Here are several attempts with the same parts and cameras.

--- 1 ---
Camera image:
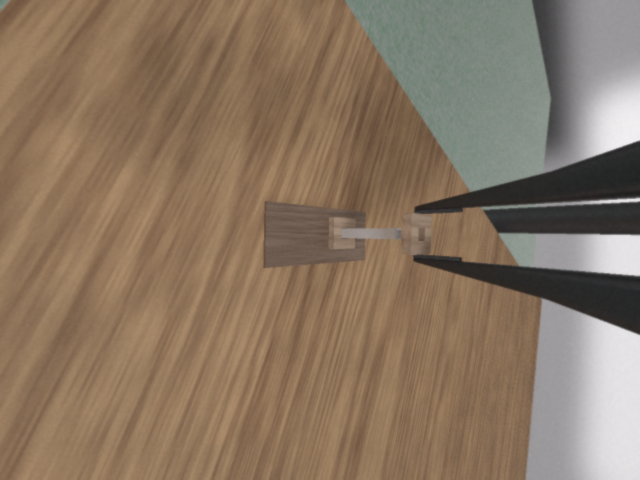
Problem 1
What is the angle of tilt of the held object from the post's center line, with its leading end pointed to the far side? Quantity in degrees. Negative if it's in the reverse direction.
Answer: 0
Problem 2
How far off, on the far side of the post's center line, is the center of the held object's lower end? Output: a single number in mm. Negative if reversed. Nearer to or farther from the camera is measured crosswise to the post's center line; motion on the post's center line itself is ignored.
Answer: 0
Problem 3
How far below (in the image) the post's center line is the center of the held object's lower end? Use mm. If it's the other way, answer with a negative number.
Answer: 0
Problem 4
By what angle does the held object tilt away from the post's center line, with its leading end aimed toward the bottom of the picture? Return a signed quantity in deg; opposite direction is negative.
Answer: 0
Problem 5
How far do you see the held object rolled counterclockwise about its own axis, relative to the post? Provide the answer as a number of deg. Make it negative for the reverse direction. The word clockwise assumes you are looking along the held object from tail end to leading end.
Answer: 0
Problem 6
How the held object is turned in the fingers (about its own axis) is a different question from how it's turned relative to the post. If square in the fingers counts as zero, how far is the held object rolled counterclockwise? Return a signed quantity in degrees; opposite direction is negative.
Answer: 0
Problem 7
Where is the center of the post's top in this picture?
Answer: [399, 233]
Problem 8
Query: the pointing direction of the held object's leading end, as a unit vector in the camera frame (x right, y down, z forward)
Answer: [-0.66, -0.02, 0.75]
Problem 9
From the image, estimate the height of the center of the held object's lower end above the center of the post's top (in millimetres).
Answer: 8 mm

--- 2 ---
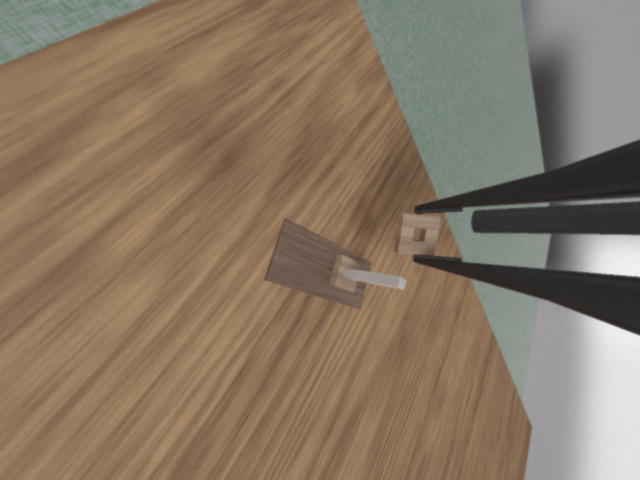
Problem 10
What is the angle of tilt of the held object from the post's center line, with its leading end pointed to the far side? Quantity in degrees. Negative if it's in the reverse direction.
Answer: 30
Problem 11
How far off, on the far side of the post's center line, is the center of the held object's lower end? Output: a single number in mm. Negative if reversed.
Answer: -5
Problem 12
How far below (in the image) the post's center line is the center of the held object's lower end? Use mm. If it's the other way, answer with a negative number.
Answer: -30
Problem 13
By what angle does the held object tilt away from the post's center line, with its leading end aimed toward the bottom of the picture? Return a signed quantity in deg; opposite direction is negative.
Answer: -12
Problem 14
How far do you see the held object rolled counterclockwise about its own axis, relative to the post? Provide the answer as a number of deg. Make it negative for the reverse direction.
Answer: 20
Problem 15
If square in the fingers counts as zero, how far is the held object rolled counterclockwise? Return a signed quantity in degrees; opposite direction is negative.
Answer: -3
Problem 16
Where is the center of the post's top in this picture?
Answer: [403, 283]
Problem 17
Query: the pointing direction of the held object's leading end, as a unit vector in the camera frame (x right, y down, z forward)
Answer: [-0.18, -0.18, 0.97]
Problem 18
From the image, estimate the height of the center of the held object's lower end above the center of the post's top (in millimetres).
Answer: 7 mm

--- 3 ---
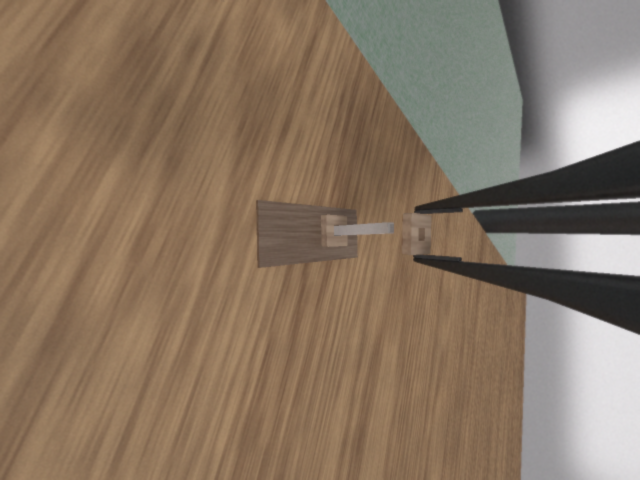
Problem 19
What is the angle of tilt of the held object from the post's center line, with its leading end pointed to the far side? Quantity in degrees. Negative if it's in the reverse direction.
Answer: 3
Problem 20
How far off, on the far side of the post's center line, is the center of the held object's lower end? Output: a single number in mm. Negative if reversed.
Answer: 1
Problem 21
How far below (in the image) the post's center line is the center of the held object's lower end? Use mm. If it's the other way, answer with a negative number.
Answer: 4
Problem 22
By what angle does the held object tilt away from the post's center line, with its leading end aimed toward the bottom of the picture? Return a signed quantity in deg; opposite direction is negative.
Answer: -2
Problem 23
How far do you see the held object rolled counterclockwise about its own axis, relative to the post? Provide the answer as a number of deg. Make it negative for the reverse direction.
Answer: -1
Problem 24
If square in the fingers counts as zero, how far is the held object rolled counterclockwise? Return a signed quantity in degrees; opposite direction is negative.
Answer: 0
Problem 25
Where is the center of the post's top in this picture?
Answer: [392, 227]
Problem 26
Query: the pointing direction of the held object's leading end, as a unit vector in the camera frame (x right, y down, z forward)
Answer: [-0.66, -0.02, 0.75]
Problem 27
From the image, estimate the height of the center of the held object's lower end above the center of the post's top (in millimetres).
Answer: 12 mm

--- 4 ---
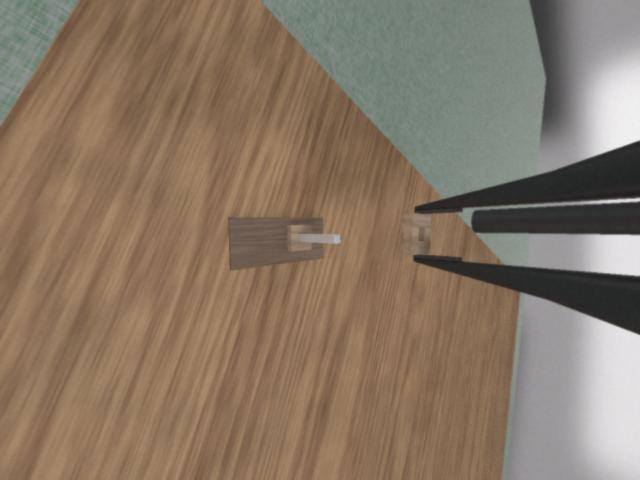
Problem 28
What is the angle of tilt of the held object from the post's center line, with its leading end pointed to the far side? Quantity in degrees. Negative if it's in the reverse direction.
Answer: -2
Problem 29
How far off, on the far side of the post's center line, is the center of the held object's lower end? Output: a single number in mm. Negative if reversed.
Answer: 0
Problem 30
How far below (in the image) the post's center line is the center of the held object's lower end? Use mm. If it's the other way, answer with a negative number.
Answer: -4
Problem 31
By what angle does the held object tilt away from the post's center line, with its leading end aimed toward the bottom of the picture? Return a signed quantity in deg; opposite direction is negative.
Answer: 0
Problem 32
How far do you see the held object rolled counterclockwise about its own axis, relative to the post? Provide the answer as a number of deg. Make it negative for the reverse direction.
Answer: -3
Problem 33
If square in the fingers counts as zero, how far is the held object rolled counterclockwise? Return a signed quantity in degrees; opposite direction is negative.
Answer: 0
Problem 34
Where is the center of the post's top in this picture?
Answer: [338, 238]
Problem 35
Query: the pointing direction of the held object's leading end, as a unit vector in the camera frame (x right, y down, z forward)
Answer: [-0.68, -0.02, 0.73]
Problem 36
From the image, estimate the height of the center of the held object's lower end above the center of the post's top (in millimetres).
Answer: 59 mm

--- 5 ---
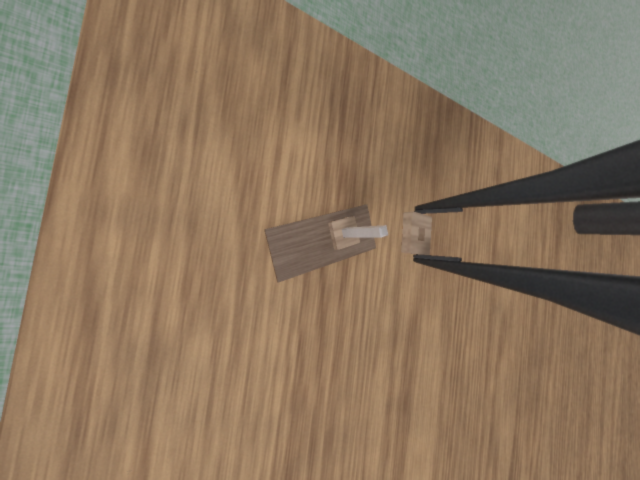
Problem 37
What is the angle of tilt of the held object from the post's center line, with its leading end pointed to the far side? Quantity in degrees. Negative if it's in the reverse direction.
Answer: -14
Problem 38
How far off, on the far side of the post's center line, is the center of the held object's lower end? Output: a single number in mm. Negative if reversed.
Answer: 1
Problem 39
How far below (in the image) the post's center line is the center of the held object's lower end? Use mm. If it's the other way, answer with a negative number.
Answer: 2
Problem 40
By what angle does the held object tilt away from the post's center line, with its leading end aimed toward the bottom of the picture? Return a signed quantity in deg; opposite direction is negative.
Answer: -2
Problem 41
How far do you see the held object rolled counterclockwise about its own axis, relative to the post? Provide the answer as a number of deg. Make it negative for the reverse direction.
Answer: -19
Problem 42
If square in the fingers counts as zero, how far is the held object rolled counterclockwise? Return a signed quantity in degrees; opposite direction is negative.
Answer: -4
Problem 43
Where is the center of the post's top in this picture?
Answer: [384, 231]
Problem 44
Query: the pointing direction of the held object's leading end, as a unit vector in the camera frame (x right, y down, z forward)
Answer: [-0.66, -0.02, 0.75]
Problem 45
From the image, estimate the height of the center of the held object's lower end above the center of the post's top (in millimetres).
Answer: 21 mm

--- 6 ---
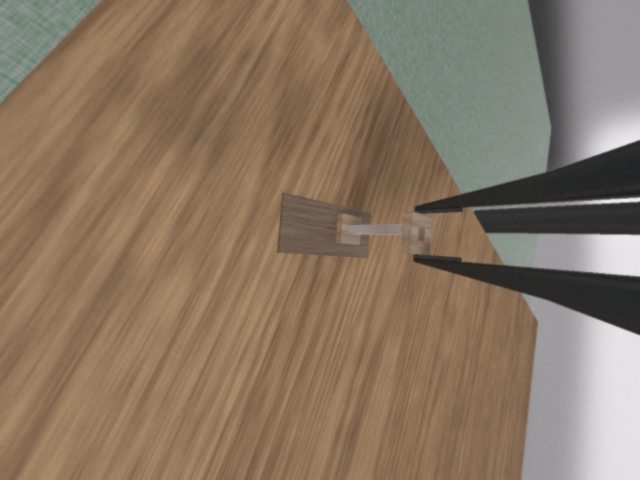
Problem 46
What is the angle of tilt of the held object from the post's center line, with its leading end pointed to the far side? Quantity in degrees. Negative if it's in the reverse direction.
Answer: 0
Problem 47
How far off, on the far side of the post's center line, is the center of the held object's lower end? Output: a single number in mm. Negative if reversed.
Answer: -15
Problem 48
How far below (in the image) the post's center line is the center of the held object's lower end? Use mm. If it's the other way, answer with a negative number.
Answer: 3
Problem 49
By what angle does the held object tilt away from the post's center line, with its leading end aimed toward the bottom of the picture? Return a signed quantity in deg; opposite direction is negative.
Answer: 0
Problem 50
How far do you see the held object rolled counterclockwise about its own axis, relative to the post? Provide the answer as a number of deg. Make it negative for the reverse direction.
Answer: 1
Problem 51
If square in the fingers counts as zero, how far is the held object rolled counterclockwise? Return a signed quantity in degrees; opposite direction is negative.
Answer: -4
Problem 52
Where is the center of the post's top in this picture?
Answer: [402, 229]
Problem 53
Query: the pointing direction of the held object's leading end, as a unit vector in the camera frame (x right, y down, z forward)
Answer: [-0.66, -0.02, 0.75]
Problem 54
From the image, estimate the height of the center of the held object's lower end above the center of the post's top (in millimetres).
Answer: 15 mm
